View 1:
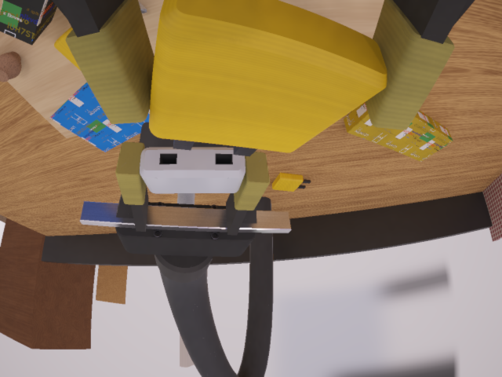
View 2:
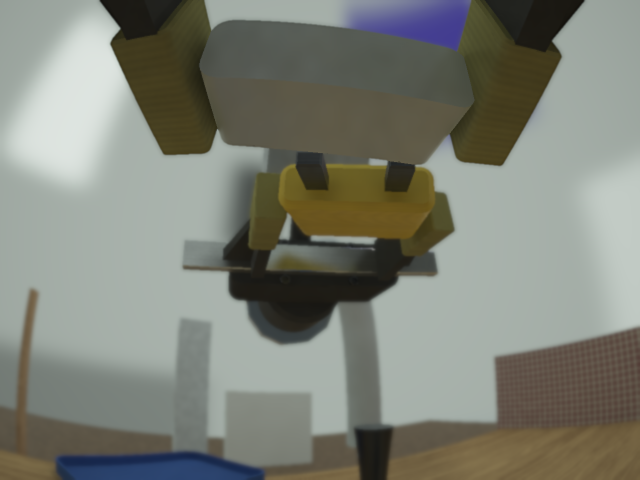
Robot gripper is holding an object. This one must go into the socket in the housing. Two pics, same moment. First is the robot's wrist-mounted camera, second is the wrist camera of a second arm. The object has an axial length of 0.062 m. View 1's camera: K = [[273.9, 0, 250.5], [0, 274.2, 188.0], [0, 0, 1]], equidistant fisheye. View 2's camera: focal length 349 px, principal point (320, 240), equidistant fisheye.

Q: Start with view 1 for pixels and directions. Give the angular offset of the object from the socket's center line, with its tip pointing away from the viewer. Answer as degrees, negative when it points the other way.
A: 5.4

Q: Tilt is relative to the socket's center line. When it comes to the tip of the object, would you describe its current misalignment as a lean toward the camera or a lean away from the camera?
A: Away

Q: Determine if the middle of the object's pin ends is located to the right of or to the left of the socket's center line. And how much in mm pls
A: Right, 6.1 mm

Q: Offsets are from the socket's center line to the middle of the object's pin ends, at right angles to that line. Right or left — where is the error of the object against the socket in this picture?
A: Right

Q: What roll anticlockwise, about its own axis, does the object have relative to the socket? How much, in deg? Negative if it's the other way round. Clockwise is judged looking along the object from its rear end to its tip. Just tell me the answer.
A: -0.7

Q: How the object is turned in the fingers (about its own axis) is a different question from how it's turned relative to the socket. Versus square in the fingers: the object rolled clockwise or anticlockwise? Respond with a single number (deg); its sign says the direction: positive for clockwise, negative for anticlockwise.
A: -2.9

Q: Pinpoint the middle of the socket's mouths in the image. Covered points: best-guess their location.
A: (196, 158)

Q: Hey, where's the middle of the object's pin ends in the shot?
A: (212, 147)

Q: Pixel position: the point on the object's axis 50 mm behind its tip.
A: (270, 61)

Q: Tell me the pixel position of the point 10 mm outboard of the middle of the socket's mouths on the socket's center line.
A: (195, 147)

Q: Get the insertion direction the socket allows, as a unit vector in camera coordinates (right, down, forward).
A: [-0.16, 0.32, 0.94]

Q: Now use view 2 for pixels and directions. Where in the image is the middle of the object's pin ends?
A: (355, 158)

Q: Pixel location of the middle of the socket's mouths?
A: (334, 133)

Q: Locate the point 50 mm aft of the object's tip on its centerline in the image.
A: (357, 213)

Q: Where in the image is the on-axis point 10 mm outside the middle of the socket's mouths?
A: (329, 156)

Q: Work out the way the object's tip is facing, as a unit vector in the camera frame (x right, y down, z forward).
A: [-0.12, -0.18, -0.98]

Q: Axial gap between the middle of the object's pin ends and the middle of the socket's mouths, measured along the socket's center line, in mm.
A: 9.9 mm

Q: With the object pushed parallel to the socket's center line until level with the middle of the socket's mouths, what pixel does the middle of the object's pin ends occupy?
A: (363, 136)

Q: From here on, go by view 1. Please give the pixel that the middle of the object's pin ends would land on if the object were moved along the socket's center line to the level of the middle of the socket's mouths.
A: (211, 159)

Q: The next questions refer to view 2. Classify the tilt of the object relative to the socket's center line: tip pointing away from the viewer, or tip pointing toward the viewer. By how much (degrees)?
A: Toward, 7.7°
